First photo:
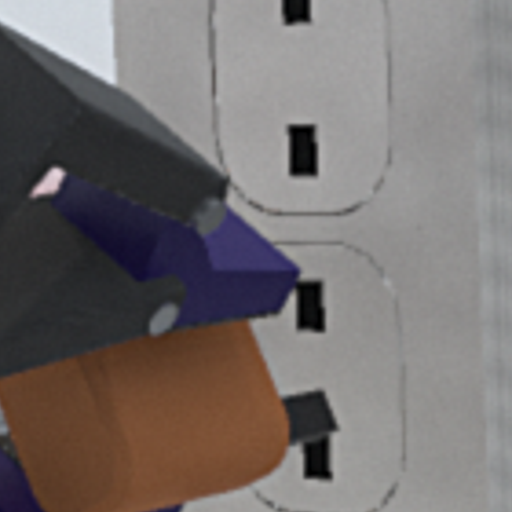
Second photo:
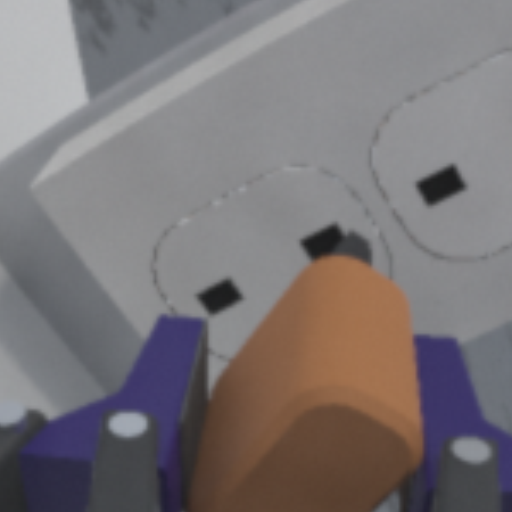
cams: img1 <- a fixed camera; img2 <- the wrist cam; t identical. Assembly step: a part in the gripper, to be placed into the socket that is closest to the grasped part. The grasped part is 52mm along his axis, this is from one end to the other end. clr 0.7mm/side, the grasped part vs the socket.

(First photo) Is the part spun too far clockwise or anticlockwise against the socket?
anticlockwise
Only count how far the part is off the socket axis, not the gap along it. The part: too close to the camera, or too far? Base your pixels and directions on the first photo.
Too close
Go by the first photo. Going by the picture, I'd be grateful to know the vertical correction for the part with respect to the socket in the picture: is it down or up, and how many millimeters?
Down, 5.8 mm
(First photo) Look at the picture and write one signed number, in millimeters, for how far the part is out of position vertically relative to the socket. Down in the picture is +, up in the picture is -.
-5.8 mm
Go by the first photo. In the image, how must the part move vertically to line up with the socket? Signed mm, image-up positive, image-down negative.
-5.8 mm
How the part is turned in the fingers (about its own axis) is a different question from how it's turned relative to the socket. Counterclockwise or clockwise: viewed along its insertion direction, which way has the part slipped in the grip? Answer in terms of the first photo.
It has slipped clockwise in the grip.
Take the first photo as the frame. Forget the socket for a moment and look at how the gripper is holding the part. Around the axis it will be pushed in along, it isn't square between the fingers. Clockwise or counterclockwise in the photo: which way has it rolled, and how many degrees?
clockwise, 31 degrees
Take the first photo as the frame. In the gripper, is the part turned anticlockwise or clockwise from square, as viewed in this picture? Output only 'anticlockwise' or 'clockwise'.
clockwise
